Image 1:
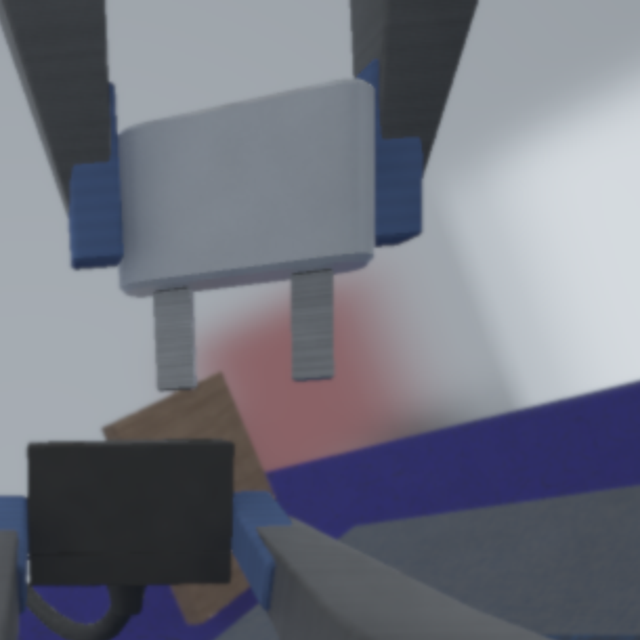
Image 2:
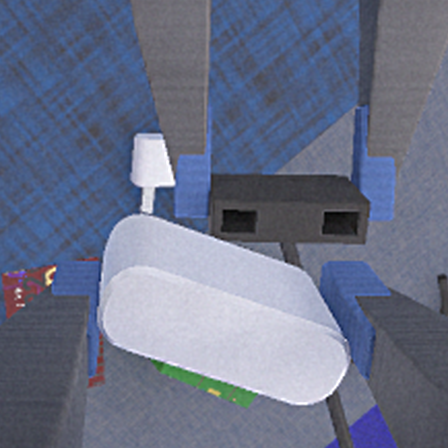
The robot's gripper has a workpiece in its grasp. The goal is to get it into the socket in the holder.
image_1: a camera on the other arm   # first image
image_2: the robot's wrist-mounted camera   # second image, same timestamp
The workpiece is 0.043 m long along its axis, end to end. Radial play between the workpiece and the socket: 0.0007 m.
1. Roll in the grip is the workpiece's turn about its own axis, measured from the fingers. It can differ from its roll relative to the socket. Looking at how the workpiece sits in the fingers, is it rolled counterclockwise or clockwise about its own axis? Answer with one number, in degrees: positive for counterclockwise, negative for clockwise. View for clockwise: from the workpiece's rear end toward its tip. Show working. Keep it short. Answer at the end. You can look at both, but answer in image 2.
Across its tip, its midline runs from x=137, y=218 to x=262, y=262
Square in the fingers, that would run from x=133, y=240 to x=268, y=240
So it's rolled about 20° clockwise
Answer: -20
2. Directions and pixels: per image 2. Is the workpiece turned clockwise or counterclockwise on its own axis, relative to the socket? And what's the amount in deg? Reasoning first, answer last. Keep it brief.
Across its tip, its midline runs from x=137, y=218 to x=262, y=262
Matched to the socket, that would run from x=133, y=240 to x=268, y=240
So it's rolled about 20° clockwise
Answer: 20 deg clockwise
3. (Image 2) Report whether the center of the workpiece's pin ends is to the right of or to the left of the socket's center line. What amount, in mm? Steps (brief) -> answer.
Tip at x=201, y=240, socket at x=289, y=223
Gap along the axis ≈ 8.9 mm
Pushed straight in, it lands at x=199, y=226
Its miss has a component of 87.6 px left
Scale that way ≈ 4.61 px/mm
Offset = 87.6 / 4.61 = 19.0 mm
Answer: 19.0 mm left
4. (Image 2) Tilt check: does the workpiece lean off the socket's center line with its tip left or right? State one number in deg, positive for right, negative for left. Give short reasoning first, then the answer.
Tip at x=201, y=240
30 mm back along its center line: x=216, y=304
If it were straight, that would be at x=207, y=302
The difference has a component of 7.7 px right
At about 5.94 px/mm, that's 7.7 / 5.94 = 1.3 mm
Its rear end leans asin(1.3 / 30) = 2° that way, so its tip points left
Answer: -2
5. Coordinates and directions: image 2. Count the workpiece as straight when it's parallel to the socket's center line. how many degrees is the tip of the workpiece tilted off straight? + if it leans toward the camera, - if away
+2°
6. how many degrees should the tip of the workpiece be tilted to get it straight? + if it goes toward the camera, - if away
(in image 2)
-2°
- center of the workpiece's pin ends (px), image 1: x=242, y=386
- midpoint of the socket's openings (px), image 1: x=126, y=441
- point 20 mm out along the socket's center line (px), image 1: x=127, y=320
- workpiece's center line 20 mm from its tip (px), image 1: x=239, y=263
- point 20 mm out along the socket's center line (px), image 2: x=306, y=256
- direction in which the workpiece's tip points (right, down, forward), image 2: [0.02, -0.38, 0.93]
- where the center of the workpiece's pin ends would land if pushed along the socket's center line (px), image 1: x=241, y=438
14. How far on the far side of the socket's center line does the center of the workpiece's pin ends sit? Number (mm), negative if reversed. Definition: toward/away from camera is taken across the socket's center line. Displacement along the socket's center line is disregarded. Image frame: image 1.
5.0
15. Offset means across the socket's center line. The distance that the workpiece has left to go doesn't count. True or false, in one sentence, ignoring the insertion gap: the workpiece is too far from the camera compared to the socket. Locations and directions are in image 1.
True, it is too far from the camera.
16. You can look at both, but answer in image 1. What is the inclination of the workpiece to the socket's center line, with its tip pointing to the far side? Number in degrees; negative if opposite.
0
